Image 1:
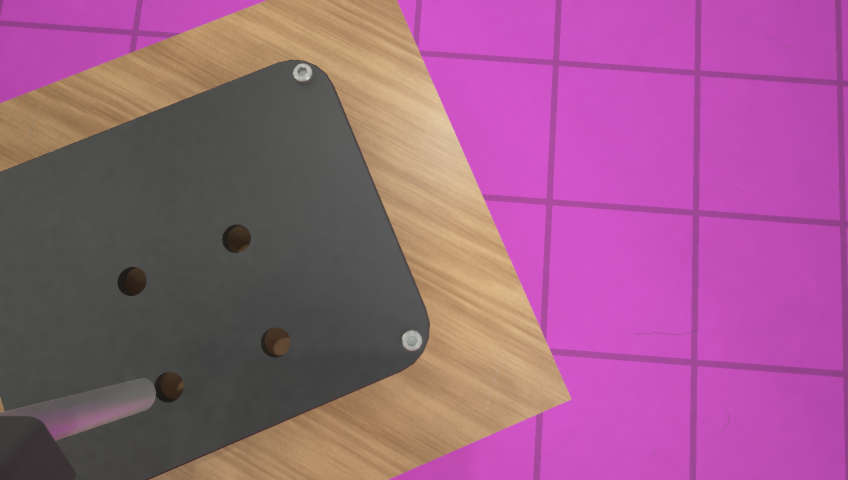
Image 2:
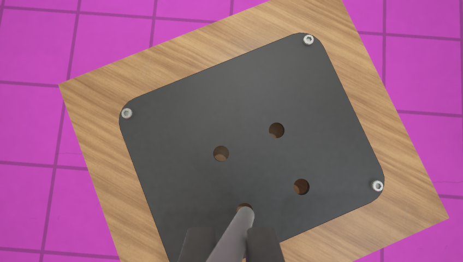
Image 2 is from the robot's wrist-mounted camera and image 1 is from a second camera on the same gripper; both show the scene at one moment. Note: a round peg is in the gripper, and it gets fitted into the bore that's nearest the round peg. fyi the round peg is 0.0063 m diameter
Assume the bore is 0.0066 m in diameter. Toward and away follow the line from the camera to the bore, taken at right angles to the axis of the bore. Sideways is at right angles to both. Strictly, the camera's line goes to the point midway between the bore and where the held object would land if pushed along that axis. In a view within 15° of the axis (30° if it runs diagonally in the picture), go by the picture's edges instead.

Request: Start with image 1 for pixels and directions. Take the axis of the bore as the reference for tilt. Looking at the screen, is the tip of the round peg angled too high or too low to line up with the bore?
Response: Too low

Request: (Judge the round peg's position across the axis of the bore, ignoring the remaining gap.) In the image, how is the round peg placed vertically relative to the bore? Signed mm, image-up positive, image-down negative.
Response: +0.7 mm

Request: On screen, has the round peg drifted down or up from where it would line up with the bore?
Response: Up

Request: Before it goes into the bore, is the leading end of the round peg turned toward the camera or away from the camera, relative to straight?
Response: toward
